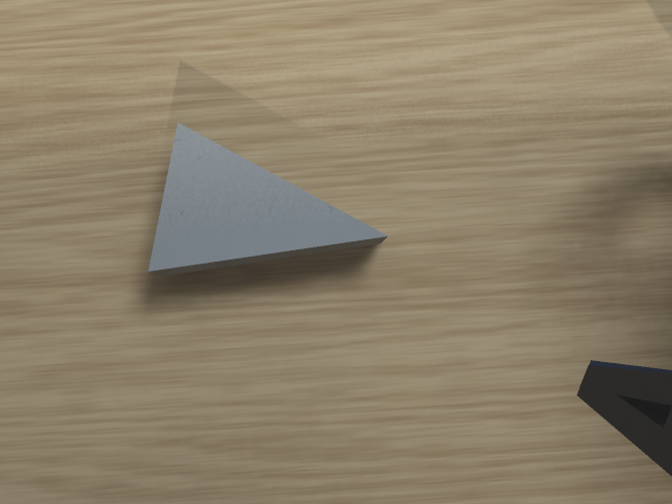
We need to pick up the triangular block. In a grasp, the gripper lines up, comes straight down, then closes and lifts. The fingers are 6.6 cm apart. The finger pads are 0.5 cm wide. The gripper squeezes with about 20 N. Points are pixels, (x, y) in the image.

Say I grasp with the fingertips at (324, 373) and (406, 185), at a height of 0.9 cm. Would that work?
Yes.
